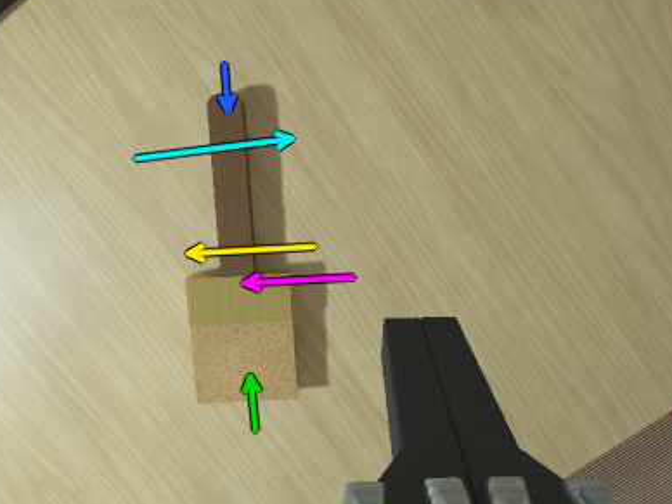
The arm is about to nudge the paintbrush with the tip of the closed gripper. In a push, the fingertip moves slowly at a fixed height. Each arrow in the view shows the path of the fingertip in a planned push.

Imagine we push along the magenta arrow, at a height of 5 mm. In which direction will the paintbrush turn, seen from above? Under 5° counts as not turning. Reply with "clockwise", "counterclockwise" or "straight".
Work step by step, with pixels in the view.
The push goes from (353, 277) to (244, 283).
In the view, it goes mostly left.
The center of mass is at (240, 284).
The push's line passes through the center of mass.
Pushing left, through the center of mass, slides it with almost no turn.
Answer: straight
